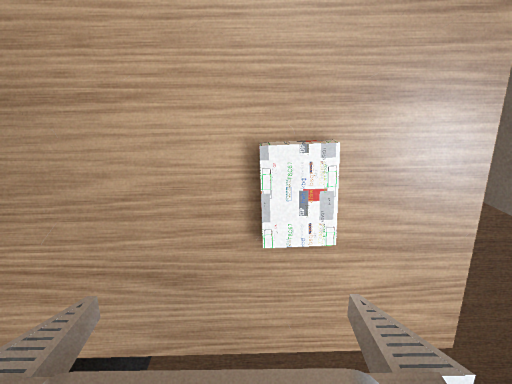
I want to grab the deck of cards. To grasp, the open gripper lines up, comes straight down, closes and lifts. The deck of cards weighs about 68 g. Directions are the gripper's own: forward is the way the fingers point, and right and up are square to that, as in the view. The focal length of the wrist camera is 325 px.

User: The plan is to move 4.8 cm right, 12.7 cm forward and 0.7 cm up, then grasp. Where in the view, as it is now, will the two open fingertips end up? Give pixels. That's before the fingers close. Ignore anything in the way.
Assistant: (228, 196) and (361, 197)

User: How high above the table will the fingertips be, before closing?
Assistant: 1.3 cm

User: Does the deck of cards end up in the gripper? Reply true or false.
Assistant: true

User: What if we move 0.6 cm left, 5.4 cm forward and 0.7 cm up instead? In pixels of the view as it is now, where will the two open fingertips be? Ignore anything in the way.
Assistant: (127, 237) and (311, 236)

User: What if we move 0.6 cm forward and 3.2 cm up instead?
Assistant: (94, 232) and (351, 231)

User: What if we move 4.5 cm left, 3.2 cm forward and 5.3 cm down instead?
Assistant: (56, 351) and (245, 349)

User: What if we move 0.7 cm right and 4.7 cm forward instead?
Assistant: (148, 252) and (336, 252)

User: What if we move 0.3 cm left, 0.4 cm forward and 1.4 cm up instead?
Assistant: (92, 273) and (342, 271)

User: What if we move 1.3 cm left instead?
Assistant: (68, 307) and (319, 305)
